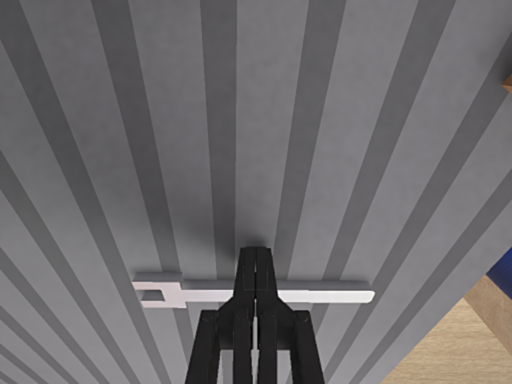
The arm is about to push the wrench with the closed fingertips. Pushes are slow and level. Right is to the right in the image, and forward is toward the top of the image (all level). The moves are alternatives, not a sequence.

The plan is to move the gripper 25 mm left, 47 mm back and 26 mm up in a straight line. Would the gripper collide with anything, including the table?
No.

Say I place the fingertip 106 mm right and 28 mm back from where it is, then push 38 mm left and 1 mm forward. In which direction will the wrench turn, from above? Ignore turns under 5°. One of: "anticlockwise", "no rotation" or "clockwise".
no rotation

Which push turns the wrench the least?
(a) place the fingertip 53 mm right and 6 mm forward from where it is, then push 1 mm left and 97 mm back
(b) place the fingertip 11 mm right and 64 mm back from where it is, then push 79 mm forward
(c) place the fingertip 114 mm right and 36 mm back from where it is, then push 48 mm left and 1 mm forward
(c)

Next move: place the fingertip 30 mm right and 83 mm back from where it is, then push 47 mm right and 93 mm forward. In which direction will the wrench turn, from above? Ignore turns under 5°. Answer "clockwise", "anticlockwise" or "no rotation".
anticlockwise

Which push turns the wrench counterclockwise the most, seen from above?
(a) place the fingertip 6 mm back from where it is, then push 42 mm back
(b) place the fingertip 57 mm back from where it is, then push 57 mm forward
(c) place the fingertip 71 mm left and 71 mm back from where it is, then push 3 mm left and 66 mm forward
(b)

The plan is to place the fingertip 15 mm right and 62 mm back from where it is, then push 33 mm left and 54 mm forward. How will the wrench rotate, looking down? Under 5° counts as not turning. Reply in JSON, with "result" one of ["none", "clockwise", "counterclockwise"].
{"result": "counterclockwise"}

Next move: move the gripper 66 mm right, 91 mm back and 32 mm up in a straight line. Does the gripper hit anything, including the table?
No

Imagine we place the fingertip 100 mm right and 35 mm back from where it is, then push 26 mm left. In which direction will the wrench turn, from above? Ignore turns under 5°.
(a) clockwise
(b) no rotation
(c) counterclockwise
b
